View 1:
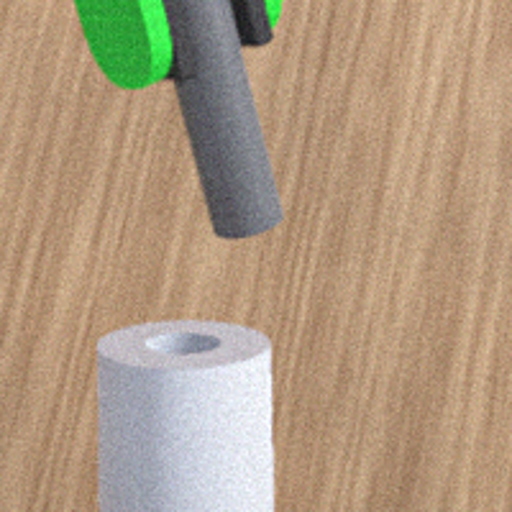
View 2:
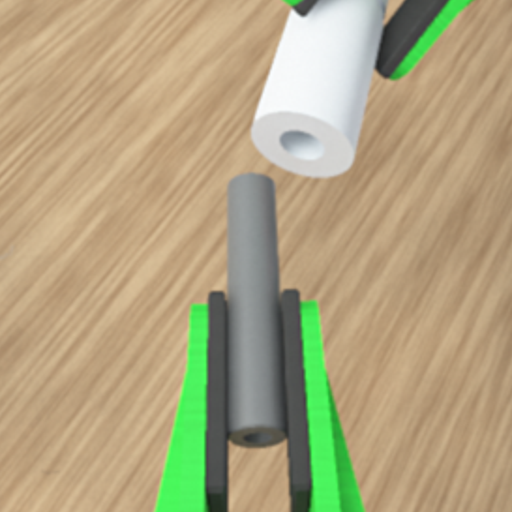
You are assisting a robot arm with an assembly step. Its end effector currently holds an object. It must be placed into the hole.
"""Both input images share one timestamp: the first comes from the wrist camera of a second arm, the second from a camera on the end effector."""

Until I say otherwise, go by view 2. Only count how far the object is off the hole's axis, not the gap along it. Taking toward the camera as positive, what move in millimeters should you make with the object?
-3.3 mm

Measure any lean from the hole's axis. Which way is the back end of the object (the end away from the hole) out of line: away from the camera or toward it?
Toward it

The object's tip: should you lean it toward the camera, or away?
toward

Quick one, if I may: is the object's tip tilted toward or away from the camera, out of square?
Away

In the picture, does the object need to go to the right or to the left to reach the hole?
It needs to go to the right.

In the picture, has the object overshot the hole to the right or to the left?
It has overshot to the left.

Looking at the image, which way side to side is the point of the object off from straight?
Left

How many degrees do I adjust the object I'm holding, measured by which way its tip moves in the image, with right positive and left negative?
17°

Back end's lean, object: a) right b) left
a
